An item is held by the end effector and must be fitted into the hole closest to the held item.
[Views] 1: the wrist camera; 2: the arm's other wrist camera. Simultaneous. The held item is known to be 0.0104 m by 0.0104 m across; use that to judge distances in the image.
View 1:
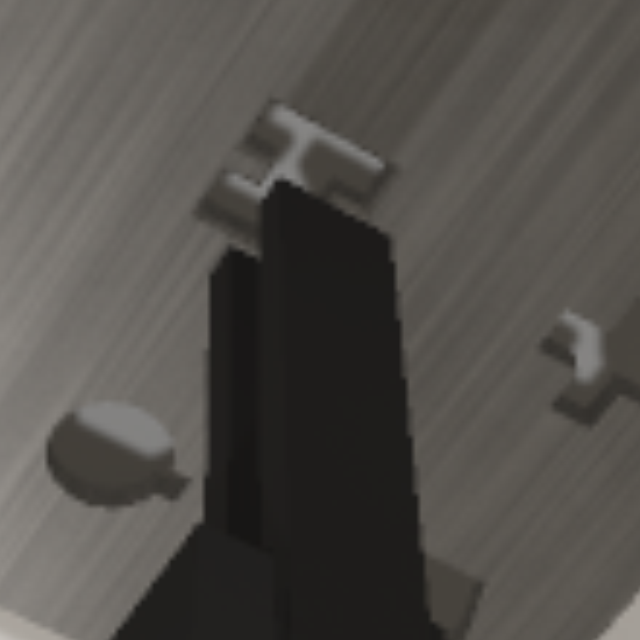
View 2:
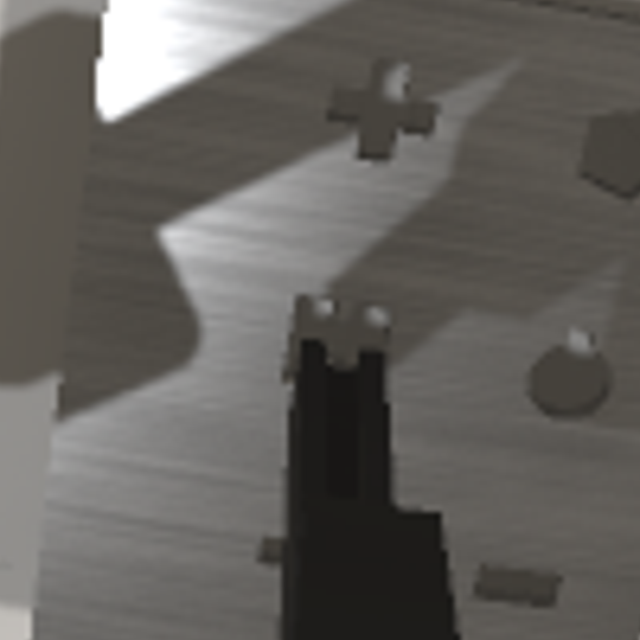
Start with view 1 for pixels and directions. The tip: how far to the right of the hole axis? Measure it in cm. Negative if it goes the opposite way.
0.0

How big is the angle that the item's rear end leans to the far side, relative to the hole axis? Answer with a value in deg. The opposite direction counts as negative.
0
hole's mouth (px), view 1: [296, 192]
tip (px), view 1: [300, 255]
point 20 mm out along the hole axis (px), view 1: [303, 321]
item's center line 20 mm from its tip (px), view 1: [305, 398]
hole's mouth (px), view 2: [337, 346]
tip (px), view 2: [336, 381]
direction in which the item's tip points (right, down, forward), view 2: [-0.01, -0.36, 0.93]
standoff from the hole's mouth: 1.0 cm
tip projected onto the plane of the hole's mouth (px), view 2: [337, 346]
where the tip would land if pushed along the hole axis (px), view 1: [297, 192]
